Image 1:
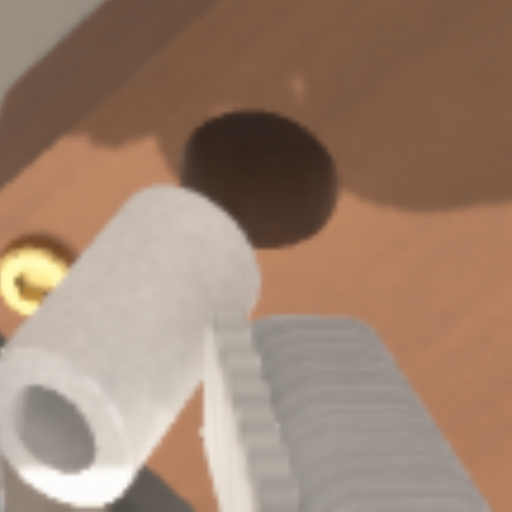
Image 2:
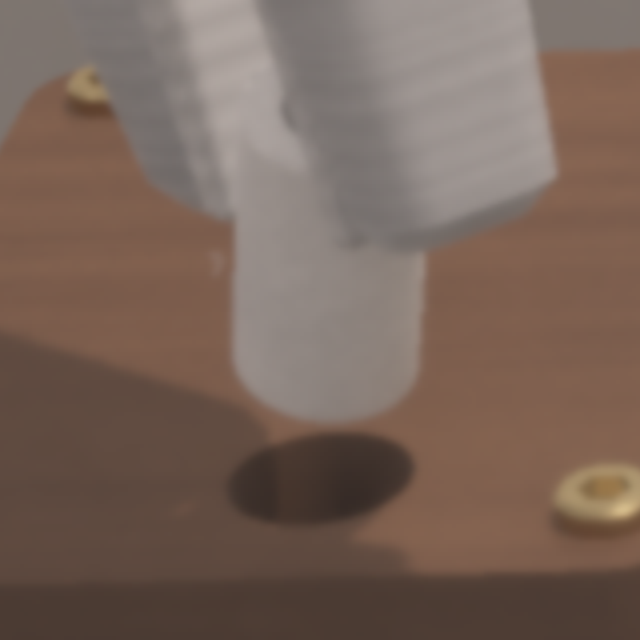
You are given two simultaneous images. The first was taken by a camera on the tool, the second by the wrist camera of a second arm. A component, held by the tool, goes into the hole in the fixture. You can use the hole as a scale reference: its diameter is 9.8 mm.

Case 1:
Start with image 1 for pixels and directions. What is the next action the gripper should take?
Tilt the component's tail end 20 degrees right and 3 degrees towards the camera, pivoting on its tip. Shift the component 3.5 mm right. Then push it straight in.
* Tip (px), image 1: (187, 256)
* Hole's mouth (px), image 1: (258, 179)
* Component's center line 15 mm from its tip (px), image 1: (64, 414)
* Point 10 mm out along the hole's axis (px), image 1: (247, 283)
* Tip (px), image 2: (326, 358)
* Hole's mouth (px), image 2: (320, 477)
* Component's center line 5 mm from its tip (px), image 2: (329, 285)
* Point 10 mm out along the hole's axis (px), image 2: (286, 306)
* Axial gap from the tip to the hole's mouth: 8.4 mm
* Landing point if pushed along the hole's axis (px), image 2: (354, 503)
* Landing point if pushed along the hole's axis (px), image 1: (200, 171)
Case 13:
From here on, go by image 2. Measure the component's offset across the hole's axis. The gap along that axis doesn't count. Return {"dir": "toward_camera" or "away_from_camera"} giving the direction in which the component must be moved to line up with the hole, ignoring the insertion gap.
{"dir": "away_from_camera"}
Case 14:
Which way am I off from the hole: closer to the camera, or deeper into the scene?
Closer to the camera.
